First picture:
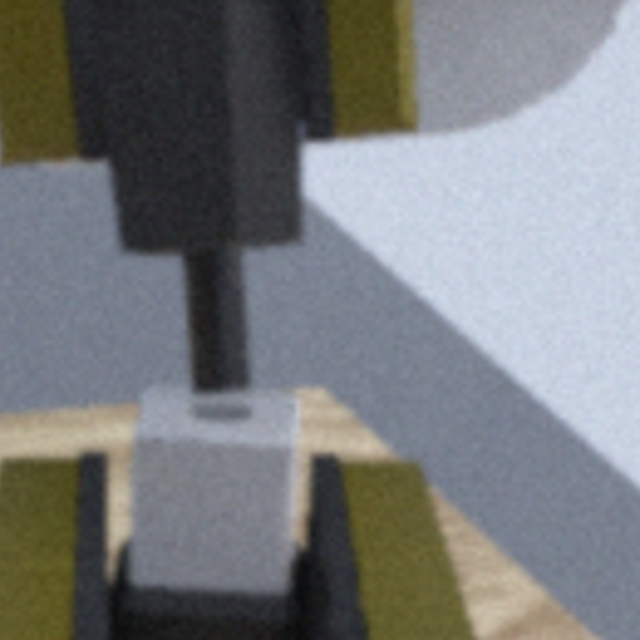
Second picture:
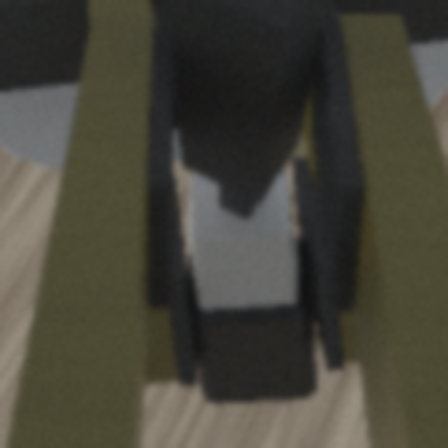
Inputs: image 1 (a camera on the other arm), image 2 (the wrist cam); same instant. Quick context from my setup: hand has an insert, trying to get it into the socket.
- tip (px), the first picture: (222, 392)
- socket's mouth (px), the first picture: (219, 411)
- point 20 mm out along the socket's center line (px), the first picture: (232, 126)
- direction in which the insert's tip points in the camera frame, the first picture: [0.07, 1.00, 0.05]
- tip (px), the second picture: (237, 206)
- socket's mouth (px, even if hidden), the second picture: (238, 200)
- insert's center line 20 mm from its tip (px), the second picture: (243, 102)
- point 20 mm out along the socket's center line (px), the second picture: (220, 58)
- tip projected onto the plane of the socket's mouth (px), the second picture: (238, 211)
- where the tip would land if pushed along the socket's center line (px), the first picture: (221, 403)
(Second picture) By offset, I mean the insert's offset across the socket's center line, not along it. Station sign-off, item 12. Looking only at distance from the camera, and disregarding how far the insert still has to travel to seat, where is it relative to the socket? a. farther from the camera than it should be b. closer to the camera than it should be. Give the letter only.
b
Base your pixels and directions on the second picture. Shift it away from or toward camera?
Away
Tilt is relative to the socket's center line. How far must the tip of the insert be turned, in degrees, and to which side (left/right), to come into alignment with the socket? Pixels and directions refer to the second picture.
6 degrees, right
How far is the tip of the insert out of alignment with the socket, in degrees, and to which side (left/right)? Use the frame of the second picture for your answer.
6 degrees, left
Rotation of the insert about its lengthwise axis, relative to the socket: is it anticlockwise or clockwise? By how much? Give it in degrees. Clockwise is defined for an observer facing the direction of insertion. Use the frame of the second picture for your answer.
Can't tell exactly from this view: somewhere between 57° clockwise and 22° clockwise. A closer look or another angle would help.
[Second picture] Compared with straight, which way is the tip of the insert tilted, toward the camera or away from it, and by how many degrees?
Away from the camera, 17°
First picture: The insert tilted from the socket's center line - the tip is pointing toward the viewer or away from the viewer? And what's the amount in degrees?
17° toward
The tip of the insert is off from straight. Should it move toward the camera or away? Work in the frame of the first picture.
away
